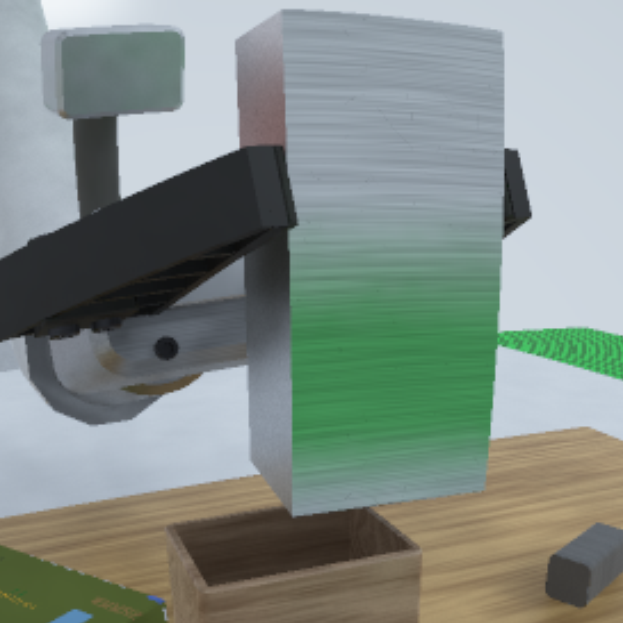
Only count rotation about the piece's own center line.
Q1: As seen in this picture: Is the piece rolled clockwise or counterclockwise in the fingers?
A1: Clockwise
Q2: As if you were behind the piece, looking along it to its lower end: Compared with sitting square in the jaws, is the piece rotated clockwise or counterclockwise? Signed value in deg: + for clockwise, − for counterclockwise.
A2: 9
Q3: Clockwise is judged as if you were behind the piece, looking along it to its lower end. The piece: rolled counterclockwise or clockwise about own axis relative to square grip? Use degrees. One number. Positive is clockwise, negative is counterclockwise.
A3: 9
